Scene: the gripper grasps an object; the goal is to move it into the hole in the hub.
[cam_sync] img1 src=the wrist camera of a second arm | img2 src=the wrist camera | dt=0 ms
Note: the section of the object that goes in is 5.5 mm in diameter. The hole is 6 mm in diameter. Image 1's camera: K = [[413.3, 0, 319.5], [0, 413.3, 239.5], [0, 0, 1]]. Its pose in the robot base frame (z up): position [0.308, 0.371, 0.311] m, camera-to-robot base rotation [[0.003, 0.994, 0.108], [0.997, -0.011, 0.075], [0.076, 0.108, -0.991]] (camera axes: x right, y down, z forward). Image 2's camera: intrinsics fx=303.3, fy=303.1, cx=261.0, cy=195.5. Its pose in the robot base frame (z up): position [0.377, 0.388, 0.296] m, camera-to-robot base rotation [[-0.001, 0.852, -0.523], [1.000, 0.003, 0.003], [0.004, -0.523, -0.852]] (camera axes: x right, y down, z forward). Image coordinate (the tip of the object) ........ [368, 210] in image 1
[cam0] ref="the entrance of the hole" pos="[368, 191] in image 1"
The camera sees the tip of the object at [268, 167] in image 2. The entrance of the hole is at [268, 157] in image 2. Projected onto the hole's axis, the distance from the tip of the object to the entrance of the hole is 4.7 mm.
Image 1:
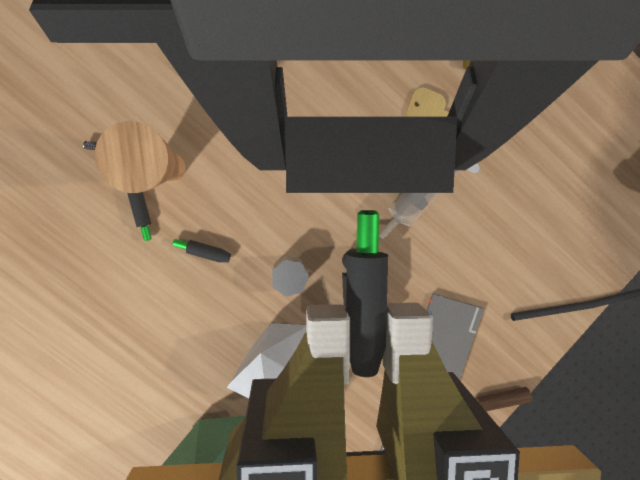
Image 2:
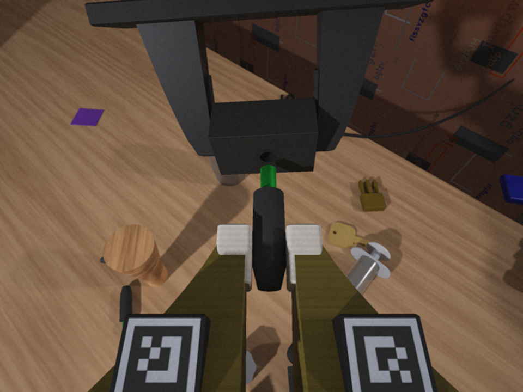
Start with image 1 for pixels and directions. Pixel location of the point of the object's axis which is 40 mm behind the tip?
[365, 363]
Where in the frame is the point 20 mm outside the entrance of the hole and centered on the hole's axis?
[366, 271]
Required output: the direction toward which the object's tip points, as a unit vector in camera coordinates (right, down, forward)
[0.00, -0.99, -0.15]
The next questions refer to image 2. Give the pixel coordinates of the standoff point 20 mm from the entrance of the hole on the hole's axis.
[268, 206]
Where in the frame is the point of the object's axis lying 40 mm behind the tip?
[269, 282]
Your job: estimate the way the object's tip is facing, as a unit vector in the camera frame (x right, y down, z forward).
[0.00, -0.87, 0.49]
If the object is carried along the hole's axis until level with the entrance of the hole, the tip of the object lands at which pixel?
[268, 156]
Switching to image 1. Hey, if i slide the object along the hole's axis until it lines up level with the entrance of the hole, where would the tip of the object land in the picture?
[368, 191]
